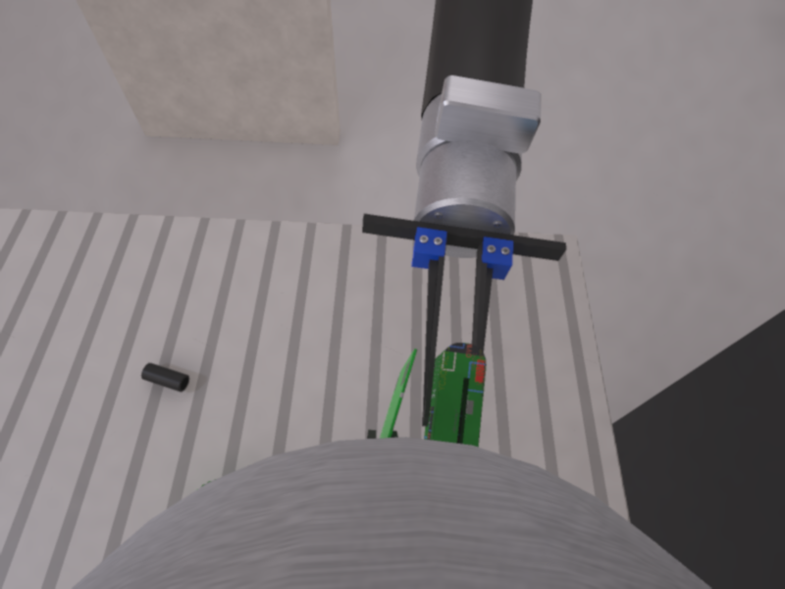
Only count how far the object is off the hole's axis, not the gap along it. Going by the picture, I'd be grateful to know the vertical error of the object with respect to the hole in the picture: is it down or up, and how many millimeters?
Up, 4 mm
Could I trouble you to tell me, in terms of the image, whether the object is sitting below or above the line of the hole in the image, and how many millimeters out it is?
Above, 4 mm
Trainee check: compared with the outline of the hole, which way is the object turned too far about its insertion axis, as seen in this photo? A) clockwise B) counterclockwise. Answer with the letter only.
A
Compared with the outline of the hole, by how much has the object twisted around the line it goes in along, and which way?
Clockwise, 9°.
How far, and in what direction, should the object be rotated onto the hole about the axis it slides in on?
9 degrees counterclockwise
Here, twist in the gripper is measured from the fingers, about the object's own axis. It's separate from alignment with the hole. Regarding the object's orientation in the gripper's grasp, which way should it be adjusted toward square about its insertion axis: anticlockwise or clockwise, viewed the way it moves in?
Anticlockwise
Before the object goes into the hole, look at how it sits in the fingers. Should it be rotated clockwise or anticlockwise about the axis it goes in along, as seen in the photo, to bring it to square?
It should be rotated anticlockwise.
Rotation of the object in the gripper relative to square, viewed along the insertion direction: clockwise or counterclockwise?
Clockwise
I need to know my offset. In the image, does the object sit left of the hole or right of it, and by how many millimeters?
Left of it, 34 mm
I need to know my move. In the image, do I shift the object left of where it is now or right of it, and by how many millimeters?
Right of it, 34 mm
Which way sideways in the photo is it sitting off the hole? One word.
left
